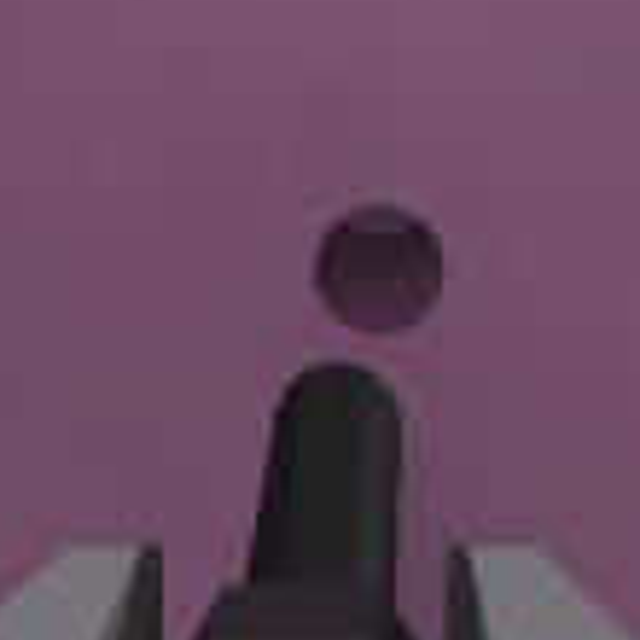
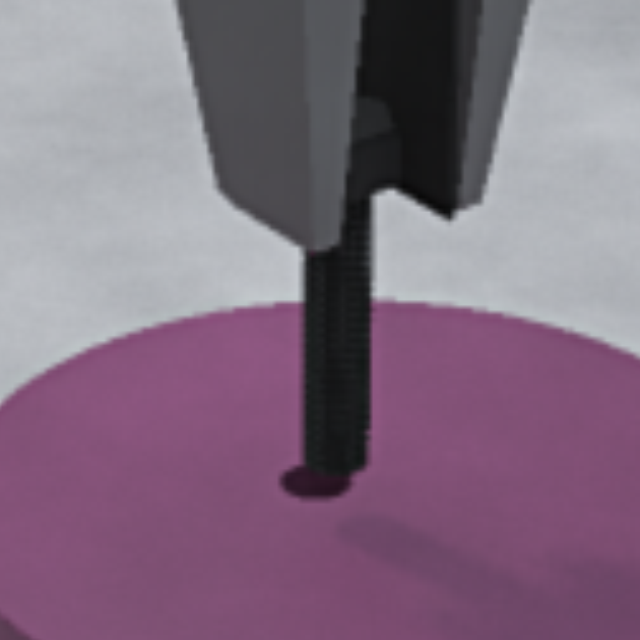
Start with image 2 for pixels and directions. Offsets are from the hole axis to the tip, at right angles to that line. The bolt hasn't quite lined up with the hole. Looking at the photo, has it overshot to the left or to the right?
It has overshot to the right.

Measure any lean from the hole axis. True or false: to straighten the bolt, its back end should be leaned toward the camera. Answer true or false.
false

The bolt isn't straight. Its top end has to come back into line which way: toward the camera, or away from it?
away

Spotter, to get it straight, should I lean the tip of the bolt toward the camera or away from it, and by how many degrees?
Toward the camera, 2°

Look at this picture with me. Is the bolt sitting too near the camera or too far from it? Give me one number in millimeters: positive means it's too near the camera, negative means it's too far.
+7.6 mm
